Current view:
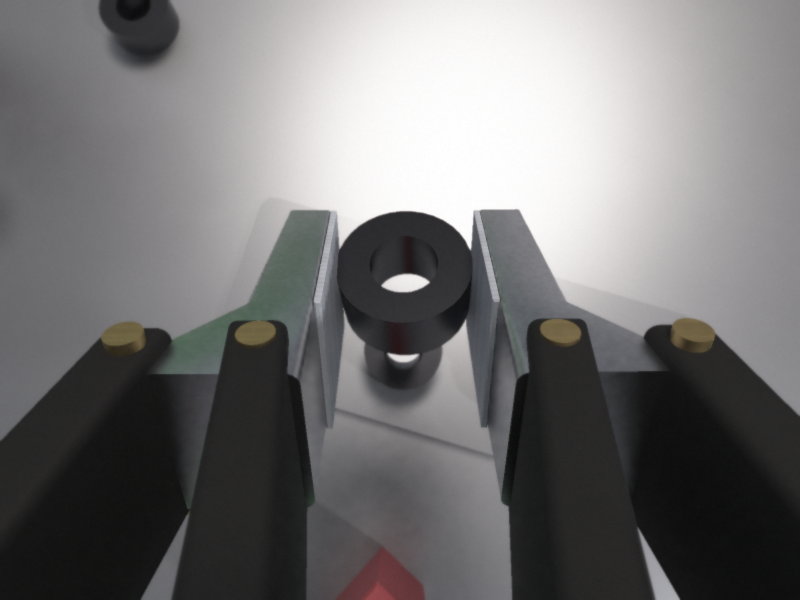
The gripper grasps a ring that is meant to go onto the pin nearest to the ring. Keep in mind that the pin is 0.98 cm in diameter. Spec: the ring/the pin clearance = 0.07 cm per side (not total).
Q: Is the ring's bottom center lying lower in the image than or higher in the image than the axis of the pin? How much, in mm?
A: 1.1 mm higher
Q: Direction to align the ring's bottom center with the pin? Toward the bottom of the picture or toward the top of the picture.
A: Down
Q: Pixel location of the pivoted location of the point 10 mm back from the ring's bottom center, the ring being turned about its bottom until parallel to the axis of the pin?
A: [407, 288]
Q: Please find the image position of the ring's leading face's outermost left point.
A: [344, 301]
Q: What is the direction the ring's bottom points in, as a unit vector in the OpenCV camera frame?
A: [0.05, 0.53, 0.84]
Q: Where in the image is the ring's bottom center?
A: [406, 300]
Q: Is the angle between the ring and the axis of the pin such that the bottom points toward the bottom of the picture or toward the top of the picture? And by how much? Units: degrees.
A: 21 deg down
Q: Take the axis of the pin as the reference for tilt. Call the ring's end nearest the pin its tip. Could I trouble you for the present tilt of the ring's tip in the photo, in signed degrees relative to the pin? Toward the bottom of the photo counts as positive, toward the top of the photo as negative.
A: +21°
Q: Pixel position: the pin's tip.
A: [403, 343]
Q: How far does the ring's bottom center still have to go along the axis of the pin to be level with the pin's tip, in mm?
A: Hard to tell when looking along the axis: roughly 44 to 62 mm. A look from the side would help.
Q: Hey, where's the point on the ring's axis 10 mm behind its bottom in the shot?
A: [404, 268]
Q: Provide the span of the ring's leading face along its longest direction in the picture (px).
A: 125
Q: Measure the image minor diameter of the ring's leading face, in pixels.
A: 106
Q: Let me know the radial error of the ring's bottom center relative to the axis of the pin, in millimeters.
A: 1.2
